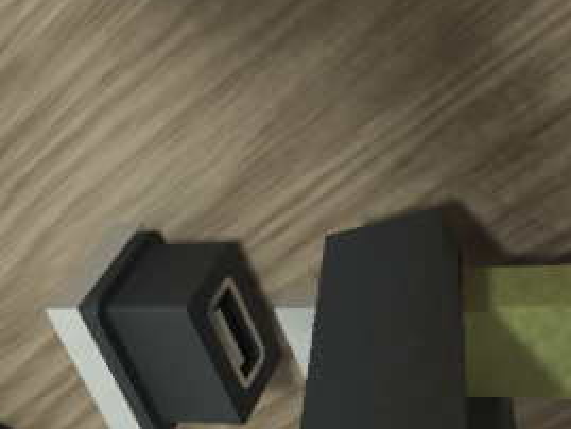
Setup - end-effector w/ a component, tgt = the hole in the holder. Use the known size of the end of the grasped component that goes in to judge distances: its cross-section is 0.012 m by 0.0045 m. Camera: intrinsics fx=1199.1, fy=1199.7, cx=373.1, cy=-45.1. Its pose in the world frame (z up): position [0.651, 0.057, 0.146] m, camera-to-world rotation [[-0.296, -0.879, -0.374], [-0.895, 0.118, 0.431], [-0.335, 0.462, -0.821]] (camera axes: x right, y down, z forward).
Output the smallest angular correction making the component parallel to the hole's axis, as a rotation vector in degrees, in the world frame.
[0, 0, 0]

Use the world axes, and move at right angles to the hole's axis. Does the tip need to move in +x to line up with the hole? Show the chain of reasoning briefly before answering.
Move down in the image ≈ 0.0 mm, along [-0.73, -0.02, 0.69]
Move away from the camera ≈ 2.1 mm, along [-0.69, -0.02, -0.73]
x: 0.0 × -0.73 + 2.1 × -0.69 = -1.4 mm
=> No

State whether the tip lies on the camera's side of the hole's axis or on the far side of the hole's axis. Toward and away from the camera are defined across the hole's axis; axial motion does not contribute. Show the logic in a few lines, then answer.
Tip at (295, 332), hole at (237, 332)
Gap along the axis ≈ 10.5 mm
Pushed straight in, it lands at (228, 332)
Its miss has a component of 8.5 px towards the camera
Scale that way ≈ 4.14 px/mm
Offset = 8.5 / 4.14 = 2.1 mm
=> Camera's side

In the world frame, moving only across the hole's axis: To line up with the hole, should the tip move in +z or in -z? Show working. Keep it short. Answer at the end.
Move down in the image ≈ 0.0 mm, along [-0.73, -0.02, 0.69]
Move away from the camera ≈ 2.1 mm, along [-0.69, -0.02, -0.73]
z: 0.0 × 0.69 + 2.1 × -0.73 = -1.5 mm
=> -z

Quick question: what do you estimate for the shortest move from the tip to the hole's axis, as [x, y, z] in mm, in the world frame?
[-1.4, 0.0, -1.5]

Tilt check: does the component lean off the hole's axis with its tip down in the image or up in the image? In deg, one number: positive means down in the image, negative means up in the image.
0

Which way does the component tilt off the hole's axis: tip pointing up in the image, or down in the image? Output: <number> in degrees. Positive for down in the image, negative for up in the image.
0

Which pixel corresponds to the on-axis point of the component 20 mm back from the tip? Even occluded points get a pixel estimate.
(433, 332)

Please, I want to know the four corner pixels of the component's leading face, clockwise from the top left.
(286, 285), (316, 354), (304, 379), (272, 309)

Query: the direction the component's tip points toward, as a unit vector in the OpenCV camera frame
[-0.89, 0.14, 0.44]

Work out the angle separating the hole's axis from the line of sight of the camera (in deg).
56
